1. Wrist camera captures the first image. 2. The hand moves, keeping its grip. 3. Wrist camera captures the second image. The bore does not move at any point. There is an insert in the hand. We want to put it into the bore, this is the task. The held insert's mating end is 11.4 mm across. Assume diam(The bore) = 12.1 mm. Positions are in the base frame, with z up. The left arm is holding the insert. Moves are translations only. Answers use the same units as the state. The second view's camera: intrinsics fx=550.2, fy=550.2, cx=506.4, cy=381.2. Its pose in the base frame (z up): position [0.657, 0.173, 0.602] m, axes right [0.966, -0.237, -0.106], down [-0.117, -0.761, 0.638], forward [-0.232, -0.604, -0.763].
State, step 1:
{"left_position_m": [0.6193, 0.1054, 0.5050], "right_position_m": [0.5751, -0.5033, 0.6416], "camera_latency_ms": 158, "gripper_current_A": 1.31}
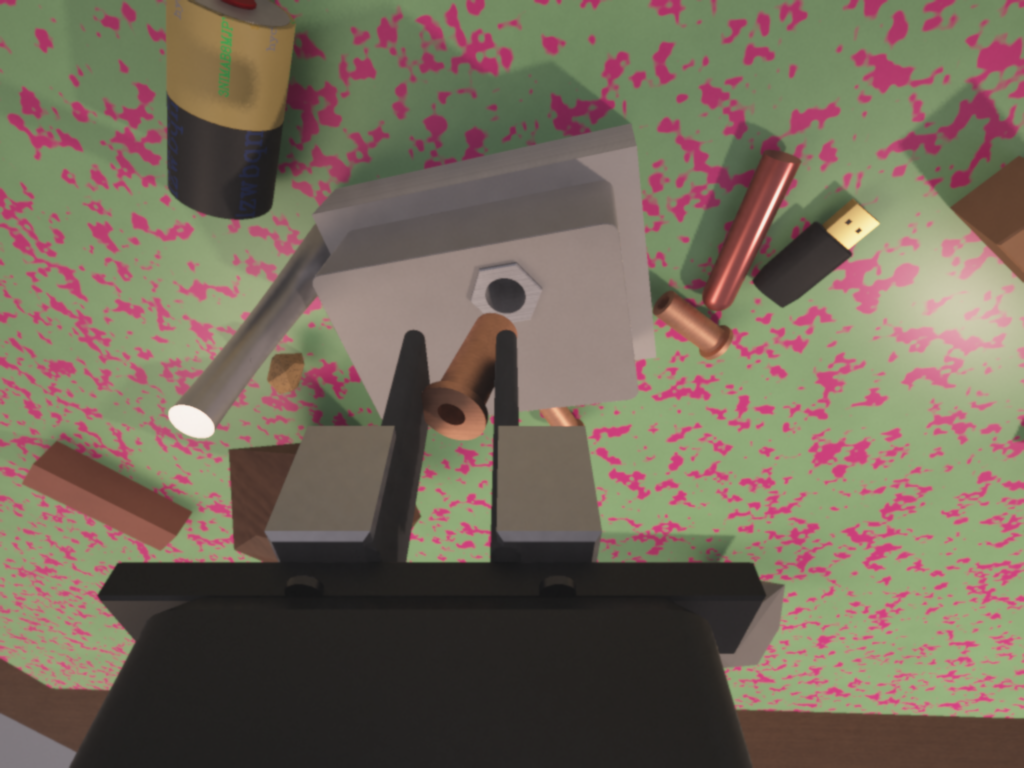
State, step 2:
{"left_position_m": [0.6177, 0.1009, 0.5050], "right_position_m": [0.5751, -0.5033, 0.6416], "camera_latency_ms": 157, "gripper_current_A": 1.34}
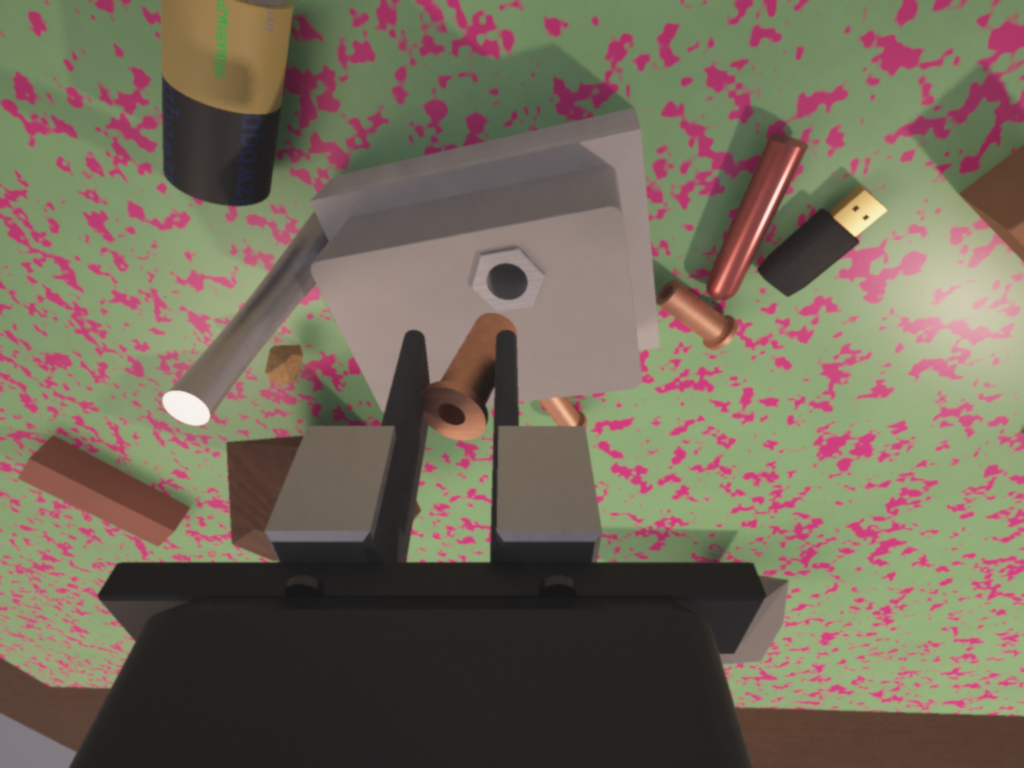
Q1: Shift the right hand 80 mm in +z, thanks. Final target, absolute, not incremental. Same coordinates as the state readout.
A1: [0.5751, -0.5033, 0.7216]
